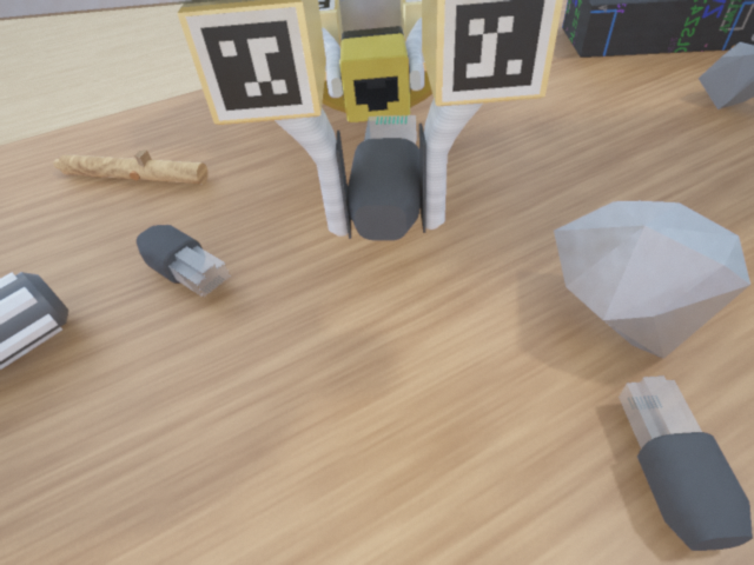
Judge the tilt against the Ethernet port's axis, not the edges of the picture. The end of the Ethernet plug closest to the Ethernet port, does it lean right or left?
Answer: It leans right.
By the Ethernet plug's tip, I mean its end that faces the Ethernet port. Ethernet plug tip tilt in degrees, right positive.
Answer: 7
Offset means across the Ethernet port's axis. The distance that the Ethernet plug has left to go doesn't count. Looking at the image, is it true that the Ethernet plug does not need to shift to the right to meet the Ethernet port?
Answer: Yes
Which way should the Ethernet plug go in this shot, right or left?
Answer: It should go left.
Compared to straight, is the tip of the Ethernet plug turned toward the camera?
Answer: Yes
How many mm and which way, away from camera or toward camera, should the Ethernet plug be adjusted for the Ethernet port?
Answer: 1 mm toward the camera.
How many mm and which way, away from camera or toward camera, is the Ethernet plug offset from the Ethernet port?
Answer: 1 mm away from the camera.
